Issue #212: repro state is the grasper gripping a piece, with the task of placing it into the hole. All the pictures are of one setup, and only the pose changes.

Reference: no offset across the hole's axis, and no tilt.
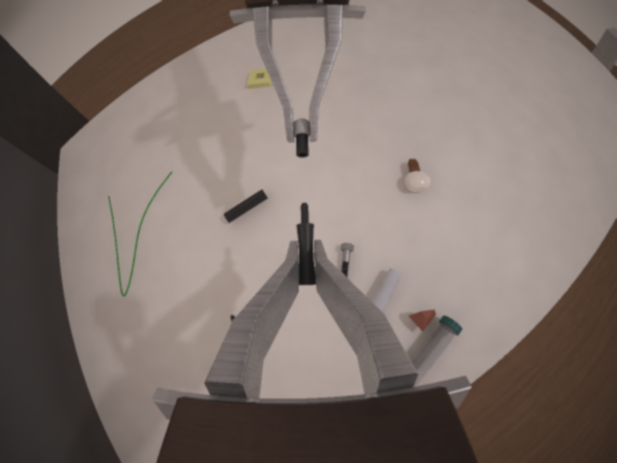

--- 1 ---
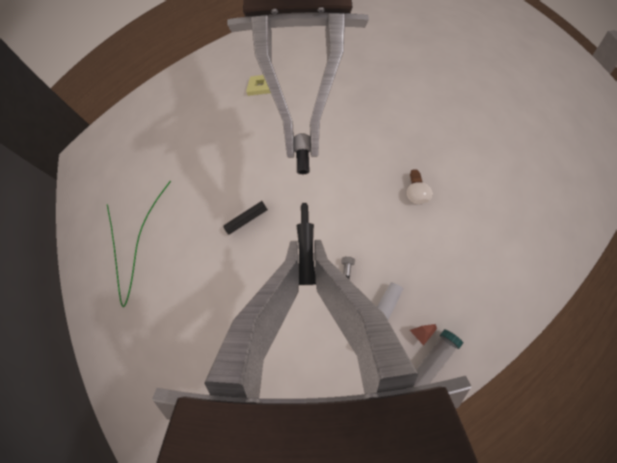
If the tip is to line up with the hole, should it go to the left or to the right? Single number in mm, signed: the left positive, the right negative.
0.0
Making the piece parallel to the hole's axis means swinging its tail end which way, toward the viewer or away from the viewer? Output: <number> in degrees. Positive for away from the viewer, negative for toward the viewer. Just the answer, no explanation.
0
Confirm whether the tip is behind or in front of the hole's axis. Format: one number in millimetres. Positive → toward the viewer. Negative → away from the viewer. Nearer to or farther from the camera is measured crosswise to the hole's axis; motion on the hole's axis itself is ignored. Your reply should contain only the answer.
-0.4
